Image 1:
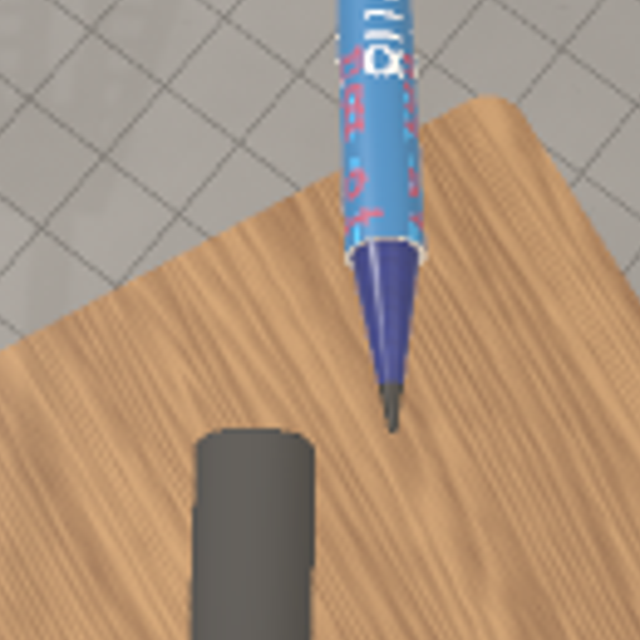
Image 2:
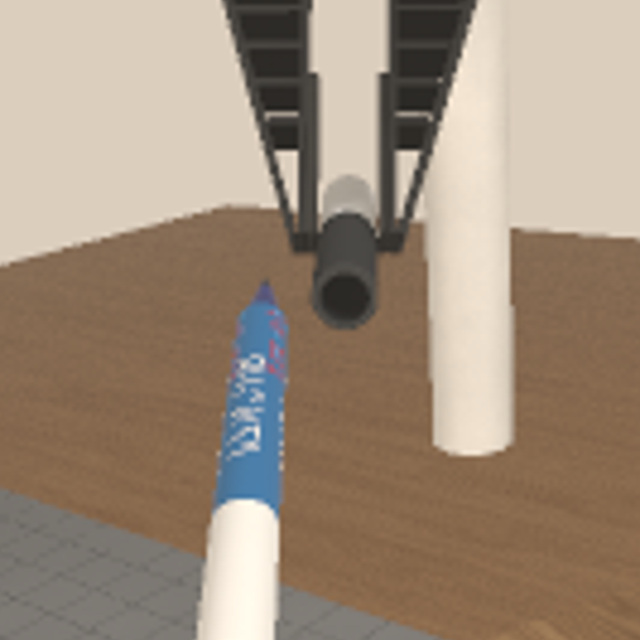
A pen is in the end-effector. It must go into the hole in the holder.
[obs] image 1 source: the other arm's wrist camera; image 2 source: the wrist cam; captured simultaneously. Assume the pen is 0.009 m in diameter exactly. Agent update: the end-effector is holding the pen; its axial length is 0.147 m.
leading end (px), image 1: [392, 432]
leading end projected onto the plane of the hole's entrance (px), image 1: [392, 433]
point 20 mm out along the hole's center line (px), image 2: [342, 335]

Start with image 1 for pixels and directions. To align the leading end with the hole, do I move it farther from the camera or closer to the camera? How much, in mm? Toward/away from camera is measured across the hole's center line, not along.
farther, 4.3 mm

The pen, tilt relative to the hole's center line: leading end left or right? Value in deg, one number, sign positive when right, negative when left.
2

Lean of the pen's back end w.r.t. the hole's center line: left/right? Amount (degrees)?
left, 2°
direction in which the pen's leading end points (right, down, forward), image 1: [0.03, 0.96, -0.29]
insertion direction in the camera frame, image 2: [0.03, -0.49, 0.87]
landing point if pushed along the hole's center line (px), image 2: [266, 279]
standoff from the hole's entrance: 0.2 mm
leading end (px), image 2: [266, 280]

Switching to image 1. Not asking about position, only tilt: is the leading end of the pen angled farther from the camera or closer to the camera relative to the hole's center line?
closer

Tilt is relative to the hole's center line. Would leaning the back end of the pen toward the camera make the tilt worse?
No
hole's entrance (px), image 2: [344, 298]

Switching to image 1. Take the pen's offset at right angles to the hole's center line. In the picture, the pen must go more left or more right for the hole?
More left

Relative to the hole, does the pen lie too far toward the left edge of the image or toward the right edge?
It lies too far toward the right edge.
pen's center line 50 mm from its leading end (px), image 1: [375, 37]
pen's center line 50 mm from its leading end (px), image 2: [255, 408]
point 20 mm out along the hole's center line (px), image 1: [259, 272]
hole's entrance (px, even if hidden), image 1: [255, 443]
